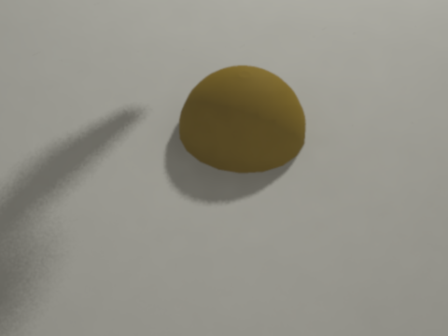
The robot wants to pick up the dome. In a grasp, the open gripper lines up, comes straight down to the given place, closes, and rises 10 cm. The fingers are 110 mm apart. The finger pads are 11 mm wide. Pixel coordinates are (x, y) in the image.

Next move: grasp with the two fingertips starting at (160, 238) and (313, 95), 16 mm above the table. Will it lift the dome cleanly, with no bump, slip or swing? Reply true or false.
false
